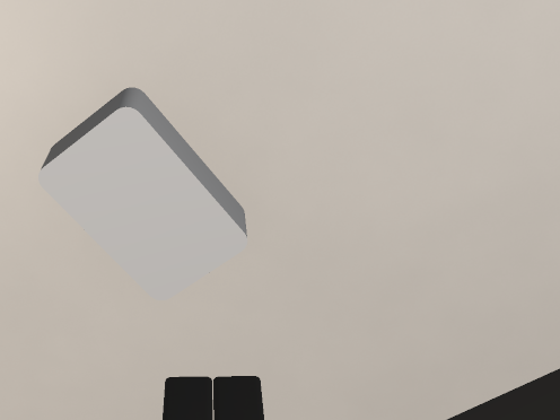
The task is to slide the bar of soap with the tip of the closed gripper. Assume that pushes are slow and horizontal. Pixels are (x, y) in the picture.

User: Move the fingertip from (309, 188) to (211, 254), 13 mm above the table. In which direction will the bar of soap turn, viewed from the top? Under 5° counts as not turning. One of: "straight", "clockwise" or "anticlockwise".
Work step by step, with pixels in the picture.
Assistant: In the picture, it goes mostly left.
The center of mass is at (147, 197).
The push's line passes below the center of mass.
Pushing left, below the center of mass, turns it clockwise.
Answer: clockwise
